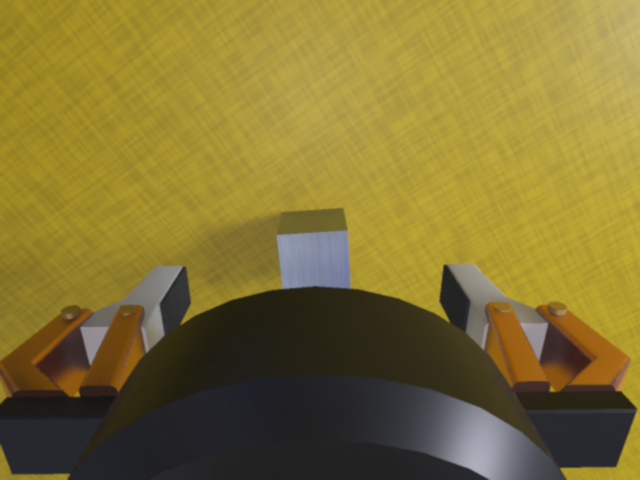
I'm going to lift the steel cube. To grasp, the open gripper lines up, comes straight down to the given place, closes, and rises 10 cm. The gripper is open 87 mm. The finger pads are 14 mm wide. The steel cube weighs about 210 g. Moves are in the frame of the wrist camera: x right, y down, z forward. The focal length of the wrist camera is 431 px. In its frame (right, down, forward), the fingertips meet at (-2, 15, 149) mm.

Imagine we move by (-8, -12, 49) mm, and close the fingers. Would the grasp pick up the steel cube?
Yes.
